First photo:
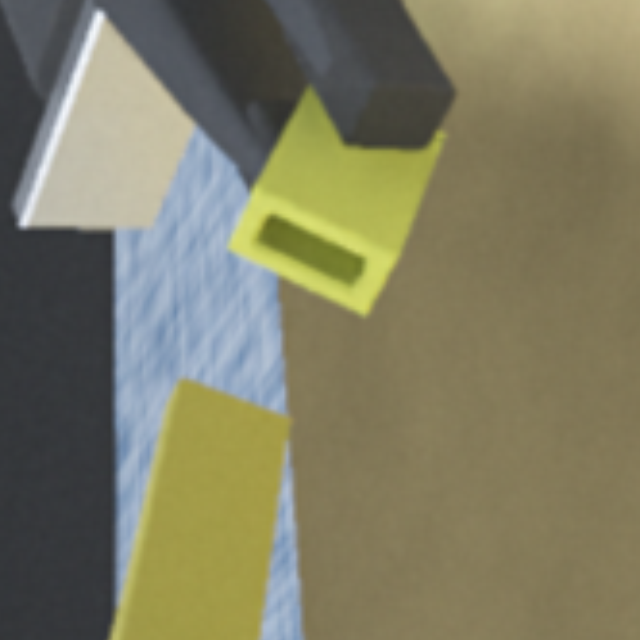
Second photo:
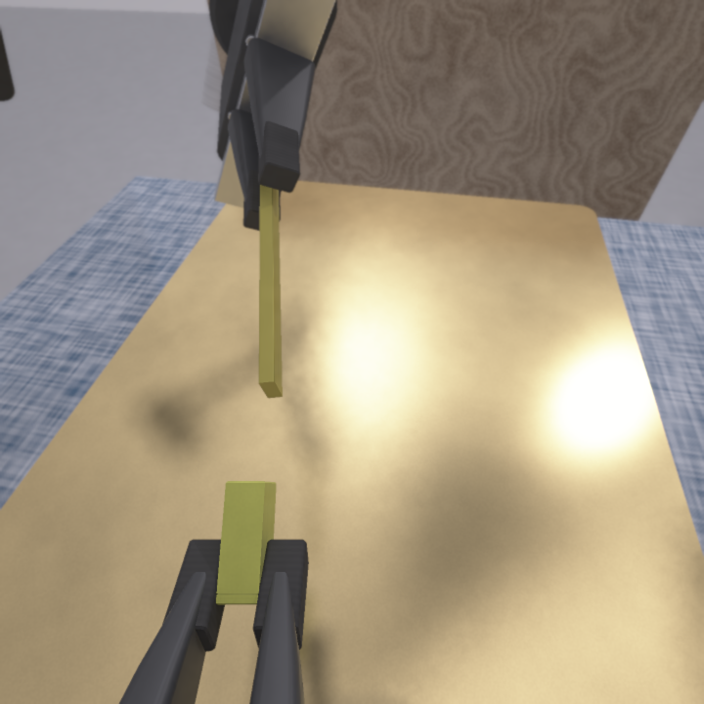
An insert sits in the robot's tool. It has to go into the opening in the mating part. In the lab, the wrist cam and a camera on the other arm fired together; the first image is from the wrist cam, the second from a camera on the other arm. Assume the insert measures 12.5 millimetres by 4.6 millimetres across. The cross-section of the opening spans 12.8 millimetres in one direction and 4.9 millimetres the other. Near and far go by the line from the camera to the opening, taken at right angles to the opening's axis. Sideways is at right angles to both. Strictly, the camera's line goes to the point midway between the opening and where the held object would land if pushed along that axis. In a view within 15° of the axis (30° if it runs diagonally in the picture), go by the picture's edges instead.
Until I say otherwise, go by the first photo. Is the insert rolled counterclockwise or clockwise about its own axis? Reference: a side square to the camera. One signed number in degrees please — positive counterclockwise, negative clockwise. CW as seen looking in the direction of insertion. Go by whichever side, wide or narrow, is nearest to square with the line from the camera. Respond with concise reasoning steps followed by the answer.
Across its tip, its midline runs from (172, 390) to (283, 432)
Square to the camera, that would run from (168, 401) to (287, 422)
So it's rolled about 14° clockwise
Final answer: -14
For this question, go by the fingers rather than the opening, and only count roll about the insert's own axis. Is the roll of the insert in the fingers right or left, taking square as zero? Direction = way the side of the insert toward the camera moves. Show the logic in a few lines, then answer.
Across its tip, its midline runs from (172, 390) to (283, 432)
Square in the fingers, that would run from (168, 412) to (288, 410)
So it's rolled about 28° right
Final answer: Right
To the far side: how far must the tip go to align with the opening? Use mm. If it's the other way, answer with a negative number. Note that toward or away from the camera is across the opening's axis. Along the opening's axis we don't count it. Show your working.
The first photo: tip at (228, 411), opening at (311, 253)
The second photo: tip at (271, 390), opening at (252, 481)
Let g be the gap along the axis, d the offset away from the first photo's camera, and s the offset to the right in the first photo
s ≈ -0.9 mm
In the first photo it looks 18.7 mm out along the axis: 0.61 g + 0.79 d = 18.7
In the second photo it looks 25.8 mm out along the axis: 1.0 g - 0.01 s = 25.8
Solving: g = 25.8 mm, d = 3.8 mm
Final answer: -3.8
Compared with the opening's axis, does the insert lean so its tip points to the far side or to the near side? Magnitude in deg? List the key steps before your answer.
Tip at (228, 411)
30 mm back along its center line: (190, 620)
If it were straight, that would be at (131, 619)
The difference has a component of 18.1 px to the near side
At about 7.23 px/mm, that's 18.1 / 7.23 = 2.5 mm
Its tail end leans asin(2.5 / 30) = 5° that way, so its tip points to the far side
Final answer: Far side, 5°
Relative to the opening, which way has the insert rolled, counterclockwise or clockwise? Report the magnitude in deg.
Clockwise, 2°
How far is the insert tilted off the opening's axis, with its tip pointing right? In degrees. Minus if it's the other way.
-9
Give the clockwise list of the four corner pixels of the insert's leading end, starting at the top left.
(180, 375), (292, 417), (274, 447), (164, 406)
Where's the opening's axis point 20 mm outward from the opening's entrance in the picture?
(263, 358)
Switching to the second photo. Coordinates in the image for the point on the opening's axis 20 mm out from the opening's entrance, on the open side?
(257, 410)
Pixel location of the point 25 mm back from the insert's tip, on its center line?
(270, 317)
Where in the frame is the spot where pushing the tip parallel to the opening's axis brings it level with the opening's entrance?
(266, 481)
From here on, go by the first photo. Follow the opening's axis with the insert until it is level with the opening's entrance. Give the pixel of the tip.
(292, 273)
